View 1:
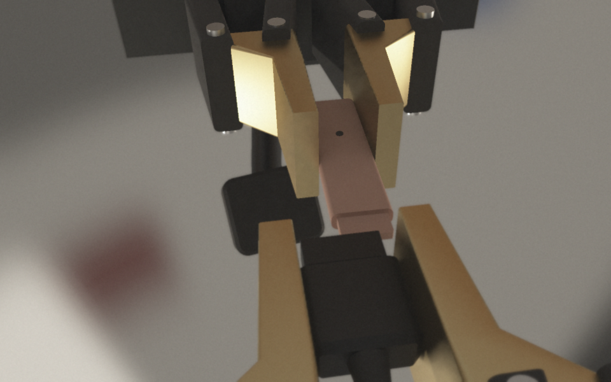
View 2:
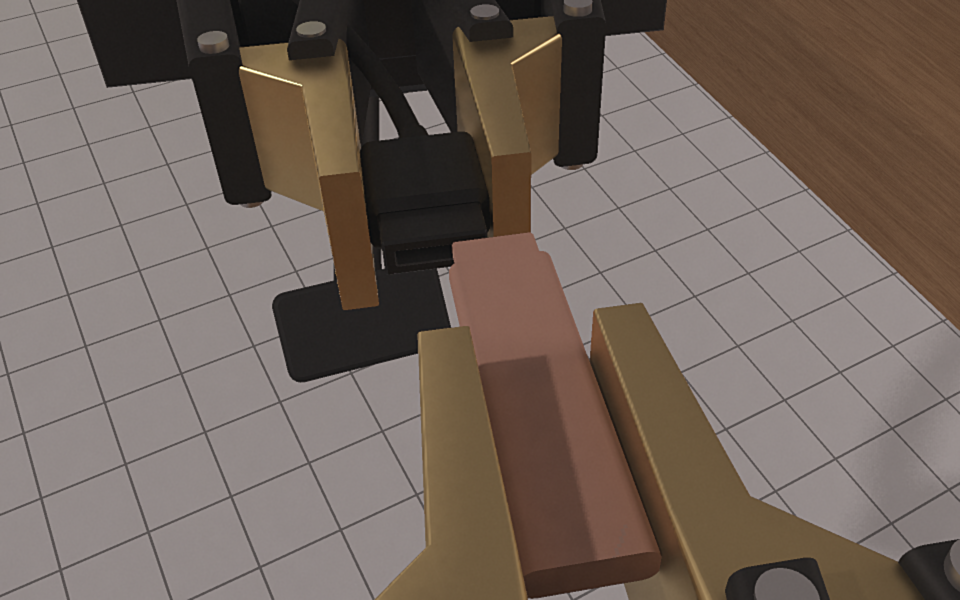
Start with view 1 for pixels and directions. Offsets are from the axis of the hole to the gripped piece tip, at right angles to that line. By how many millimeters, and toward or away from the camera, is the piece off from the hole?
6.7 mm away from the camera.

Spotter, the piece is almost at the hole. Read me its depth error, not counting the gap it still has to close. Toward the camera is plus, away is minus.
-6.7 mm

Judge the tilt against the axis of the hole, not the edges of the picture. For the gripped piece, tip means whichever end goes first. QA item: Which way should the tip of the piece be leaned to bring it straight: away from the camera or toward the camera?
The tip should be leaned 1.6° away from the camera.

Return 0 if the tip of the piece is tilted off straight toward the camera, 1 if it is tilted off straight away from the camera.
0

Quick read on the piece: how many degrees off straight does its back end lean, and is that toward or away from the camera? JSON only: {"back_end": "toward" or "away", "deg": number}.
{"back_end": "away", "deg": 1.6}

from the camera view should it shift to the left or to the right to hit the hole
to the left
